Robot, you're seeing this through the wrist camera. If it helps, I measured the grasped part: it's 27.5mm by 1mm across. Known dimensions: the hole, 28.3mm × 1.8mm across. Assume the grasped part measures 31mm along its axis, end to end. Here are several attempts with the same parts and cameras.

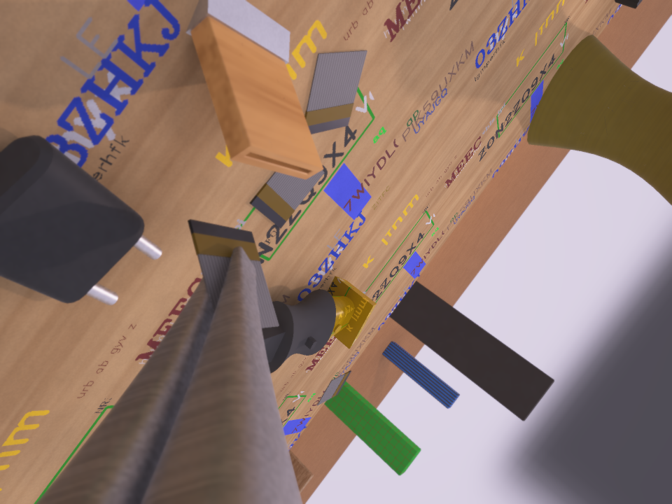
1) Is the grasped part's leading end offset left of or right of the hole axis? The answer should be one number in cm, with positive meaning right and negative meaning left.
-2.10

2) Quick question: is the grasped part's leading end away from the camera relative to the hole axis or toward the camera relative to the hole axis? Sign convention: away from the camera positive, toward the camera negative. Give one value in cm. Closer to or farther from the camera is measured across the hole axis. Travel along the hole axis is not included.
1.35
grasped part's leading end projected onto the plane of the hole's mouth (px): (215, 203)
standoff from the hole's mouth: 0.74 cm

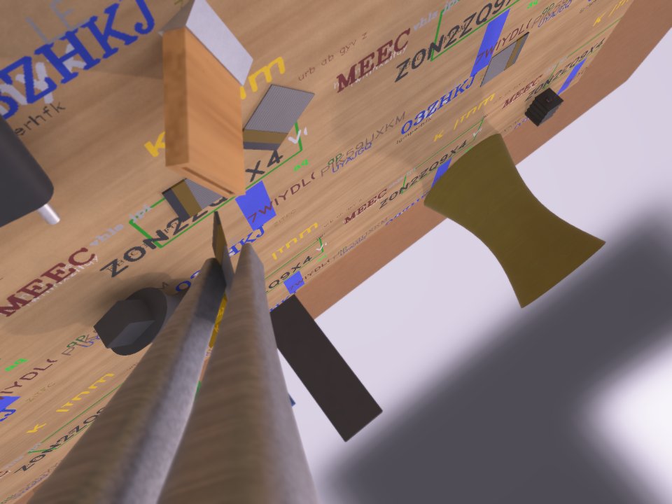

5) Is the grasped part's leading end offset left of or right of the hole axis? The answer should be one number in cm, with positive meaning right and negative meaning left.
0.08

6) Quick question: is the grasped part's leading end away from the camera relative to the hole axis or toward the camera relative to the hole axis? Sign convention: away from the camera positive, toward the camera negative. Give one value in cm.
0.29
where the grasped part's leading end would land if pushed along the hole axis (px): (212, 185)
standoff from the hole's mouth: 1.35 cm

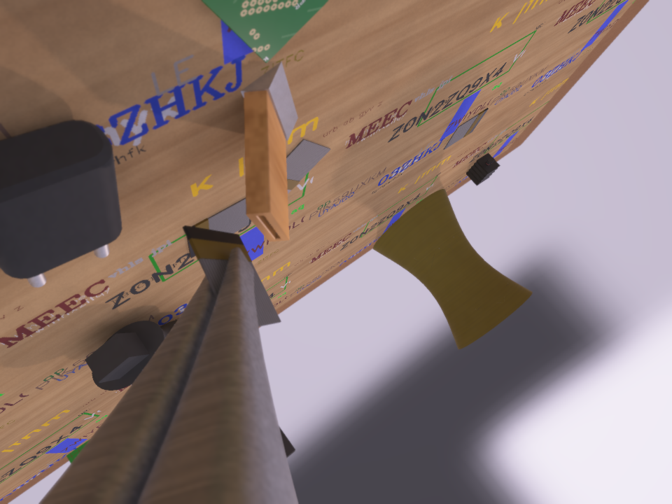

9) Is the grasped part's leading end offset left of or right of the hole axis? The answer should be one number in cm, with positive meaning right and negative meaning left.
-1.69

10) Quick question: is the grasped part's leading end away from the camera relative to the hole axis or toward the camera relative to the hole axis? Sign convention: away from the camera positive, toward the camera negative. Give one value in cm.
-0.78
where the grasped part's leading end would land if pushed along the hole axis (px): (213, 222)
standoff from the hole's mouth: 0.28 cm

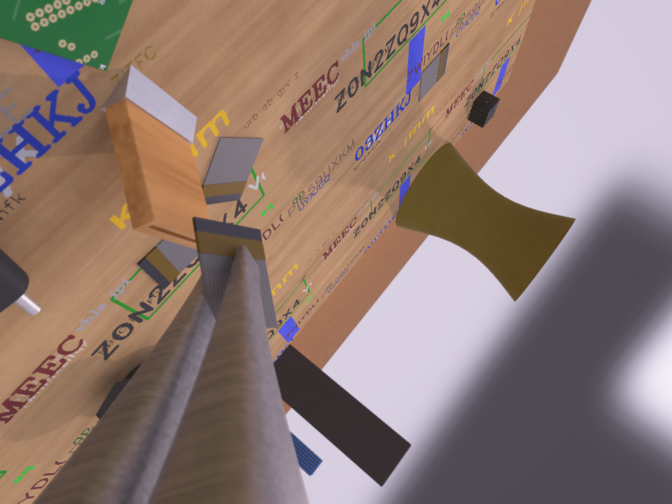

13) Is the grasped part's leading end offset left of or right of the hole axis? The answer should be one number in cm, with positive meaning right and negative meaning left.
1.46

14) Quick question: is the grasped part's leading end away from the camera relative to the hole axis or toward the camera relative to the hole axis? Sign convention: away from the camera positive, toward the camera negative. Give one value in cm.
-0.73
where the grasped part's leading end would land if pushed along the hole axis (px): (226, 216)
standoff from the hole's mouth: 0.25 cm

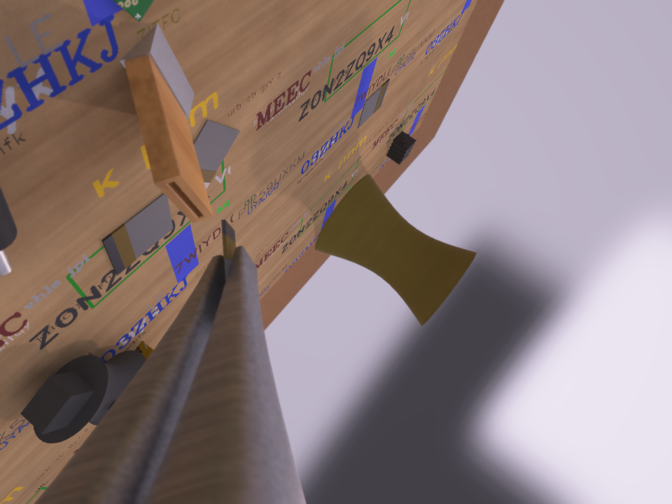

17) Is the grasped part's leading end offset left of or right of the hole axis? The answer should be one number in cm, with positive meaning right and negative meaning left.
0.95

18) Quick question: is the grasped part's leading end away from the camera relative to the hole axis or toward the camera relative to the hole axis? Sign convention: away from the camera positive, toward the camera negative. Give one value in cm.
-0.16
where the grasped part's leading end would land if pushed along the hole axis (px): (219, 192)
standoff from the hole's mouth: 1.08 cm

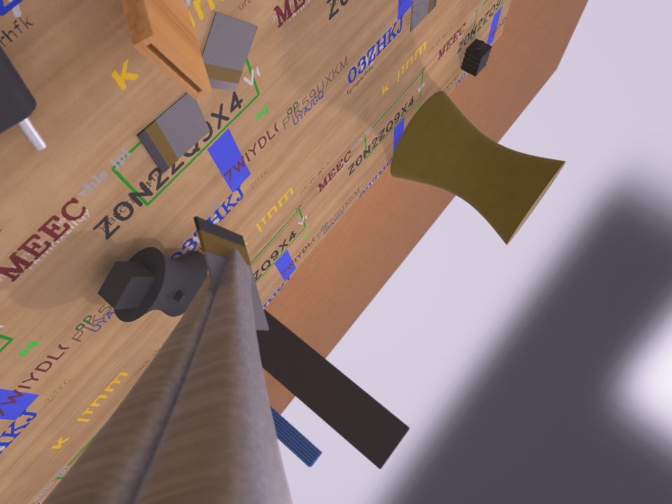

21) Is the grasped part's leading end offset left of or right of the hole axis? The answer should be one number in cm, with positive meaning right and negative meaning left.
0.00

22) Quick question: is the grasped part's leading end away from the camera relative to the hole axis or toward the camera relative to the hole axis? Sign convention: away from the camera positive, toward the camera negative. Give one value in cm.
0.00
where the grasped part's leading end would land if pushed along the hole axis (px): (176, 70)
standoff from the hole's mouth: 5.50 cm

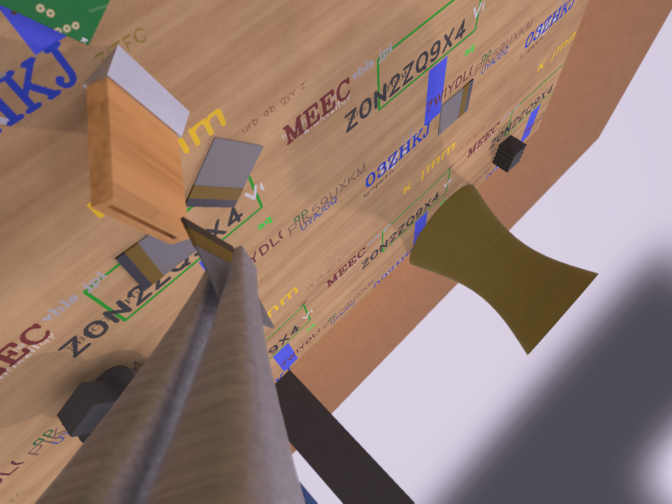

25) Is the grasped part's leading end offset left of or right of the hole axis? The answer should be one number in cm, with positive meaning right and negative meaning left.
1.71

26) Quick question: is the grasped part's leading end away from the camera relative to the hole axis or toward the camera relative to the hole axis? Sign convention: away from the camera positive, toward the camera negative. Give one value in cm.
0.25
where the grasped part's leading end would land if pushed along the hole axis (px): (207, 223)
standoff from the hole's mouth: 0.33 cm

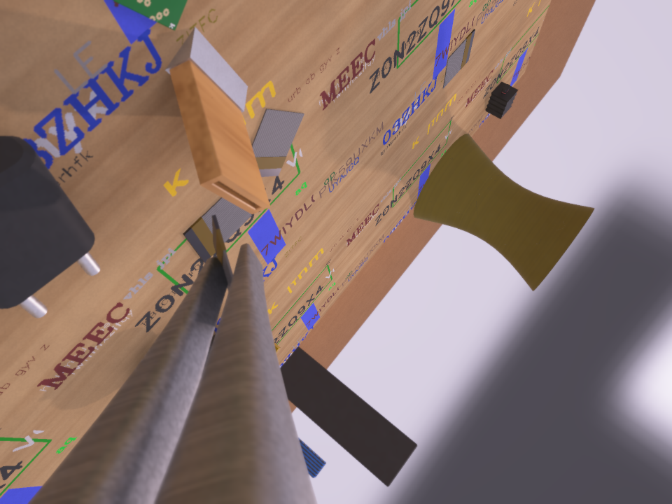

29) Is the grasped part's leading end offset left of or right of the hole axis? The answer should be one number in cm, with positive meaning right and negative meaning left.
-0.96

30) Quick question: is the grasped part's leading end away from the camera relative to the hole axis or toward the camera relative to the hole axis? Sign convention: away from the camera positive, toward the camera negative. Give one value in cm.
-0.26
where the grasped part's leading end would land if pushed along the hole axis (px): (206, 201)
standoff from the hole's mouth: 0.94 cm
